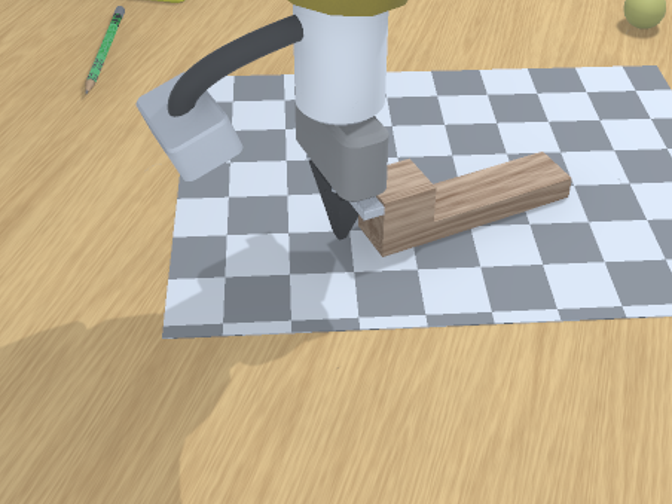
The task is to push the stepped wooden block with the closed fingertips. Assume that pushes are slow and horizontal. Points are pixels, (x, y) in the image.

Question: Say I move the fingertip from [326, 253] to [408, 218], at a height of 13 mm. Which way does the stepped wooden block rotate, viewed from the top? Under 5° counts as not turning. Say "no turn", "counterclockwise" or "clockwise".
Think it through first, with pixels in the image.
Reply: In the image, it goes mostly right.
The center of mass is at [446, 200].
The push's line passes through the center of mass.
Pushing right, through the center of mass, slides it with almost no turn.
Answer: no turn
